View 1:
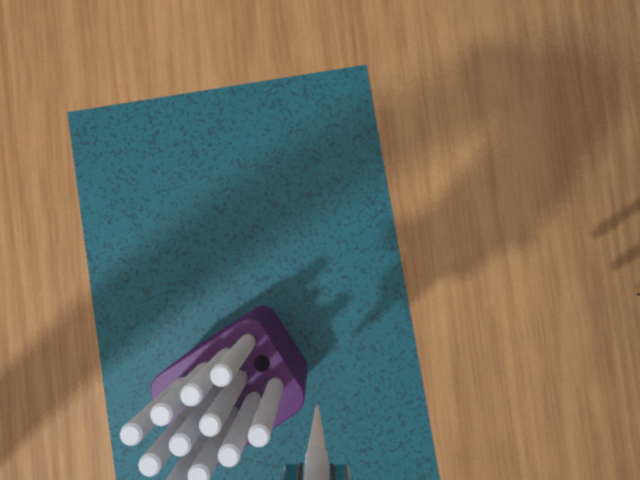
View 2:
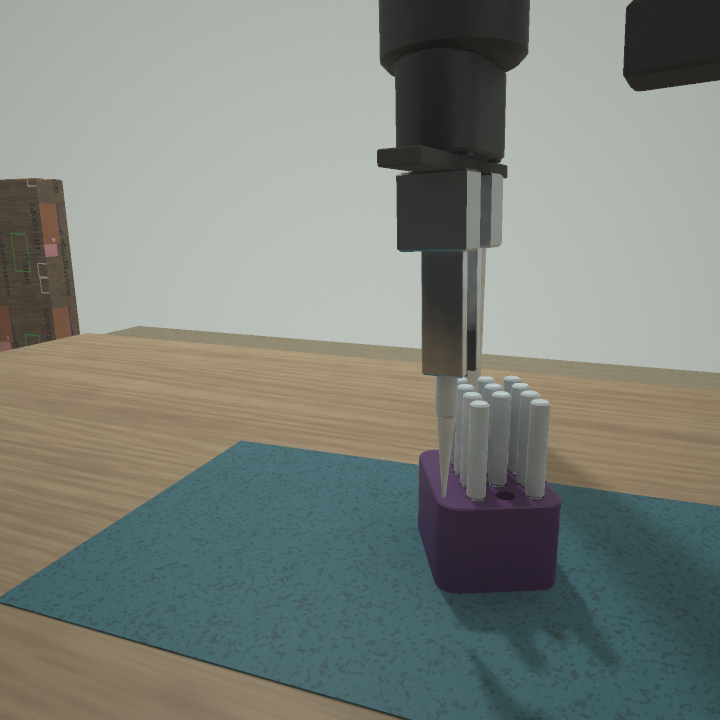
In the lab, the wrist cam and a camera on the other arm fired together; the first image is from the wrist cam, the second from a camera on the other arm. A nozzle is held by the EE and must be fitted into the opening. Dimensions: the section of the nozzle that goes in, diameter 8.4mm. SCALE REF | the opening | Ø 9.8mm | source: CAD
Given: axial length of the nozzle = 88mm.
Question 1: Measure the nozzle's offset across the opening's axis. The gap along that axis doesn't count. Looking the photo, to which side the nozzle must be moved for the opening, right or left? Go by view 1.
Left

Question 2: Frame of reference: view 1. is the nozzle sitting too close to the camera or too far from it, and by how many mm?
too far from the camera, 12.3 mm

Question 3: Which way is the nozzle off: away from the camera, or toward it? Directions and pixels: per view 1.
away

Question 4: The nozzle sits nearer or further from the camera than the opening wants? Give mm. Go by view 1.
Further, 12.3 mm.
